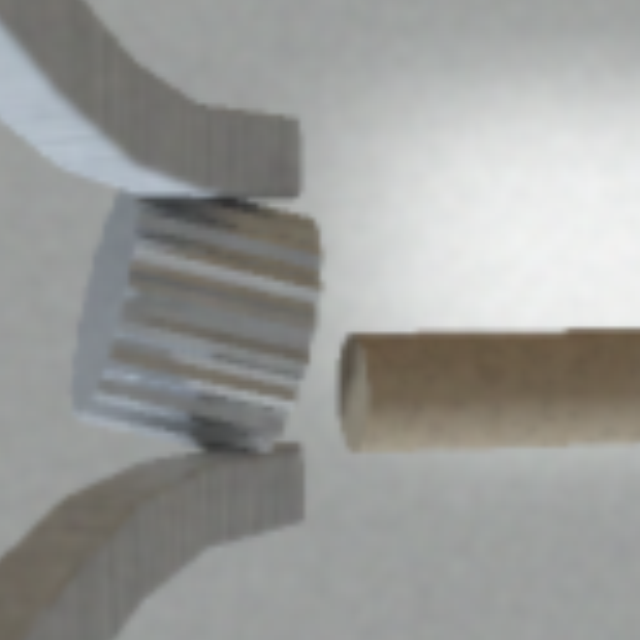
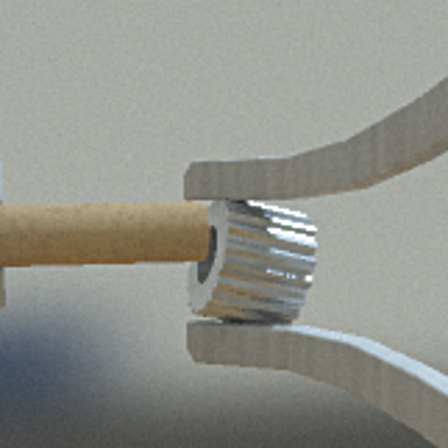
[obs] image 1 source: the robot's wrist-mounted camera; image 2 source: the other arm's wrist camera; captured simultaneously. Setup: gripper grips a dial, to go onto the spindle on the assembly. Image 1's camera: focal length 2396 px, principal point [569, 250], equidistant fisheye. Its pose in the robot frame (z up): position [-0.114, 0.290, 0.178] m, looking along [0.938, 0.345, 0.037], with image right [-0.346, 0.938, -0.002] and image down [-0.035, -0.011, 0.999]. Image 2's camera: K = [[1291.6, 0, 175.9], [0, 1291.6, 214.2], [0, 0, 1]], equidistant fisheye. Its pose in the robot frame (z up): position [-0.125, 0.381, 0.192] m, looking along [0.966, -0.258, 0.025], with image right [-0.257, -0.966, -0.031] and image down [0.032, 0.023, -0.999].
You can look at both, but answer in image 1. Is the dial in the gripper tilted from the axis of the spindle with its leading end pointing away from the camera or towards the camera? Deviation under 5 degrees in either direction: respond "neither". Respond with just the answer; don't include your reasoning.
neither
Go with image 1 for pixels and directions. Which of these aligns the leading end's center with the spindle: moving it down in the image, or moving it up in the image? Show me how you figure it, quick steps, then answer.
Leading end at [282, 338], spindle at [352, 393]
Gap along the axis ≈ 3.0 mm
Pushed straight on, it lands at [324, 337]
Its miss has a component of 55.7 px up in the image
Scale that way ≈ 14.41 px/mm
Offset = 55.7 / 14.41 = 3.9 mm
=> down
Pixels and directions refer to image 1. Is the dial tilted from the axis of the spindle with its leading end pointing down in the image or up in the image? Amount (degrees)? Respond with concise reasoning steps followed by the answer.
Leading end at [282, 338]
10 mm back along its center line: [148, 307]
If it were straight, that would be at [144, 340]
The difference has a component of 33.5 px up in the image
At about 14.39 px/mm, that's 33.5 / 14.39 = 2.3 mm
Its back end leans asin(2.3 / 10) = 13° that way, so its leading end points down in the image
=> down, 13 degrees
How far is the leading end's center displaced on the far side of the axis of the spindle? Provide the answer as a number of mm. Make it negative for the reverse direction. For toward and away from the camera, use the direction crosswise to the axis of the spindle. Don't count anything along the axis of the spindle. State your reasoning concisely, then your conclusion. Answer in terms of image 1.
Image 1: leading end at [282, 338], spindle at [352, 393]
Image 2: leading end at [207, 254], spindle at [201, 231]
Let g be the gap along the axis, d the offset away from image 1's camera, and s the offset downward in image 1
s ≈ -3.9 mm
In image 1 it looks 4.9 mm out along the axis: 0.97 g + 0.26 d = 4.9
In image 2 it looks 0.8 mm out along the axis: 0.96 g - 0.28 d + 0.02 s = 0.8
Solving: g = 3.1 mm, d = 7.4 mm
=> +7.4
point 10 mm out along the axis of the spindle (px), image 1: [209, 396]
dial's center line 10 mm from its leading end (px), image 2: [271, 269]
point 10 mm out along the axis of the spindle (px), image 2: [270, 230]
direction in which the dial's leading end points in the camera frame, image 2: [-0.94, -0.22, -0.25]
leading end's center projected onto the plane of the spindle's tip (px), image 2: [186, 255]
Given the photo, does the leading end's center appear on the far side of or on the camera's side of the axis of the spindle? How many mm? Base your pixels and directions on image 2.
far side, 7.9 mm
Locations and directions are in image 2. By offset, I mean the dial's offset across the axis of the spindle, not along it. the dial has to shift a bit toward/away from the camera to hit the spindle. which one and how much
toward, 7.9 mm
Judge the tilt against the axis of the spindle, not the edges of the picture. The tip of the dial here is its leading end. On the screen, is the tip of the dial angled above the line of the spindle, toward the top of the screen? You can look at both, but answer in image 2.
Yes
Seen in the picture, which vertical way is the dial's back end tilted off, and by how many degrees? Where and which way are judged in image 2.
Down, 13°
